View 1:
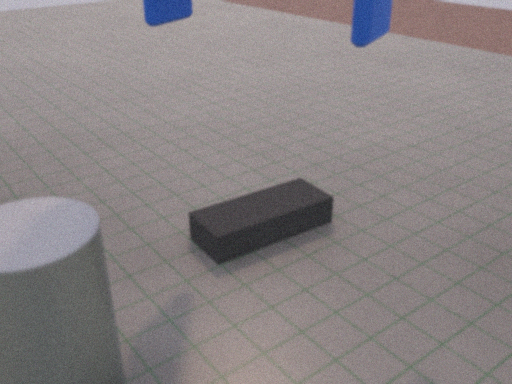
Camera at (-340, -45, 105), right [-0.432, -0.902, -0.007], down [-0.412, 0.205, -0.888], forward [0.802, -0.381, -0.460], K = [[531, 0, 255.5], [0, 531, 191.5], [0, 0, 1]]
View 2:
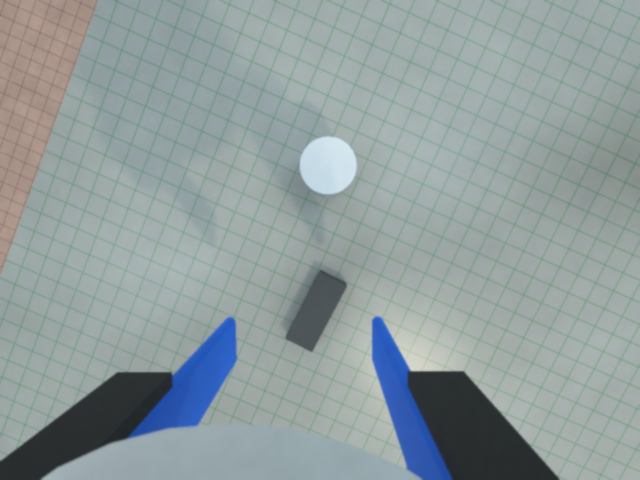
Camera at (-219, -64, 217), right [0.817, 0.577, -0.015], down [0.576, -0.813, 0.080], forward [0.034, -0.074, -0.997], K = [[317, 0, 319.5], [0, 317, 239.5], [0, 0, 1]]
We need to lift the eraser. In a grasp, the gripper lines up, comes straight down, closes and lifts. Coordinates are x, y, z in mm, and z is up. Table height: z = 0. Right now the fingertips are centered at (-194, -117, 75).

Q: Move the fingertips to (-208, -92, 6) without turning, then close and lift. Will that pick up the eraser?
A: No
